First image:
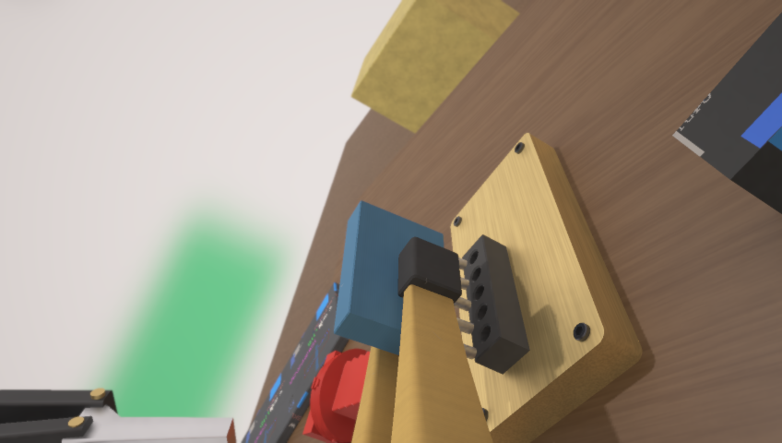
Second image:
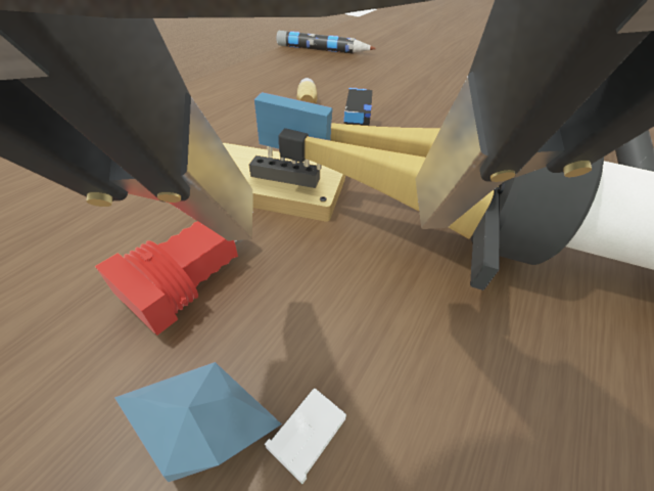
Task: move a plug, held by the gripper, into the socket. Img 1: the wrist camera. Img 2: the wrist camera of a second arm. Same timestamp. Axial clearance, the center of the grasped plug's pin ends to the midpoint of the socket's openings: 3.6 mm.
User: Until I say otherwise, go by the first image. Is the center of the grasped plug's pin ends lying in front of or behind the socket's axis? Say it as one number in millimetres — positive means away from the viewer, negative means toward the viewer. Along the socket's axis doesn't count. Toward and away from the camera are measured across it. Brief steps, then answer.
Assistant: The first image: leading end at [468, 305], socket at [478, 292]
The second image: leading end at [294, 162], socket at [284, 164]
Let g be the gap along the axis, d the offset away from the first image's camera, and s the offset downward in the first image
s ≈ 4.8 mm
In the first image it looks 0.8 mm out along the axis: 0.89 g + 0.46 d - 0.01 s = 0.8
In the second image it looks 6.2 mm across the axis (right is positive): -0.97 d + 0.26 s = 6.2
Solving: g = 3.6 mm, d = -5.1 mm
Answer: -5.1
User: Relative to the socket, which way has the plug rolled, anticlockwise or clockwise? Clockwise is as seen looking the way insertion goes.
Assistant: clockwise
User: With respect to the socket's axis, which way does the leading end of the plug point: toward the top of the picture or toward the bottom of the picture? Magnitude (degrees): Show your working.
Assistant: Leading end at [468, 305]
30 mm back along its center line: [372, 270]
If it were straight, that would be at [375, 262]
The difference has a component of 8.7 px toward the bottom of the picture
At about 3.79 px/mm, that's 8.7 / 3.79 = 2.3 mm
Its tail end leans asin(2.3 / 30) = 4° that way, so its leading end points toward the top of the picture
Answer: up, 4 deg
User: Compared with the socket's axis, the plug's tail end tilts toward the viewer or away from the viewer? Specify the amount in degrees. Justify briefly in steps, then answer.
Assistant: If it were straight, the plug would be seen about 63° from end-on
It's seen about 63° from end-on
Its tail end leans 63 - 63 = 0°
Answer: 0 deg
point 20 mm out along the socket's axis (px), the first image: [420, 264]
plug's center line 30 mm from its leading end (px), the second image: [293, 116]
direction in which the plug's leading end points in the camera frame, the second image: [-0.05, 0.65, 0.76]
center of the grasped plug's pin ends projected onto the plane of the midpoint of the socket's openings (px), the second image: [294, 167]
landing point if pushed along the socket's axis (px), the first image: [478, 310]
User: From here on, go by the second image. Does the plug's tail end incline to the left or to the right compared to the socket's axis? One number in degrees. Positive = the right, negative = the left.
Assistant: 1
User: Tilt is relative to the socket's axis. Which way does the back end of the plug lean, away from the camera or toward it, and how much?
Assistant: Toward the camera, 4 degrees.
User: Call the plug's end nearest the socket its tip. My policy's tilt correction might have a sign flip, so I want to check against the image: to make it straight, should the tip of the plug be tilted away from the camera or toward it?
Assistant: The tip should be tilted toward the camera.
